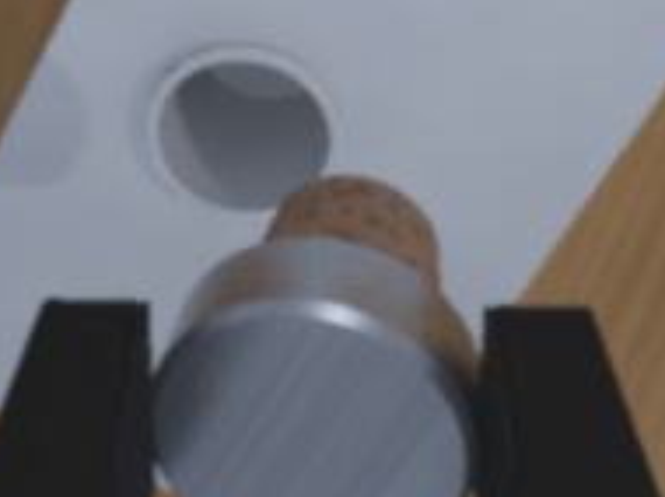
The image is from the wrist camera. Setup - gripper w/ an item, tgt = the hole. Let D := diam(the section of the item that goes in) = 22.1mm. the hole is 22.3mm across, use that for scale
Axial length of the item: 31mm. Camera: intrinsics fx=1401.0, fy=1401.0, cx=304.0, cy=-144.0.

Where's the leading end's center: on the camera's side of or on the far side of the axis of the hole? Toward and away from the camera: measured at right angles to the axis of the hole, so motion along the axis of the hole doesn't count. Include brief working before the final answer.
Leading end at (353, 249), hole at (243, 138)
Gap along the axis ≈ 22.9 mm
Pushed straight in, it lands at (362, 140)
Its miss has a component of 17.1 px towards the camera
Scale that way ≈ 6.8 px/mm
Offset = 17.1 / 6.8 = 2.5 mm
Final answer: Camera's side
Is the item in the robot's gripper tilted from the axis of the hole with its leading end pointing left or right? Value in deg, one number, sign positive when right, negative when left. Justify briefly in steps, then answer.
Leading end at (353, 249)
30 mm back along its center line: (307, 443)
If it were straight, that would be at (337, 447)
The difference has a component of 29.7 px left
At about 10.93 px/mm, that's 29.7 / 10.93 = 2.7 mm
Its tail end leans asin(2.7 / 30) = 5° that way, so its leading end points right
Final answer: 5
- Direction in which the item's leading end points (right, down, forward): [0.17, -0.33, 0.93]
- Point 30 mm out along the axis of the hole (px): (208, 285)
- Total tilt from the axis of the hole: 5°
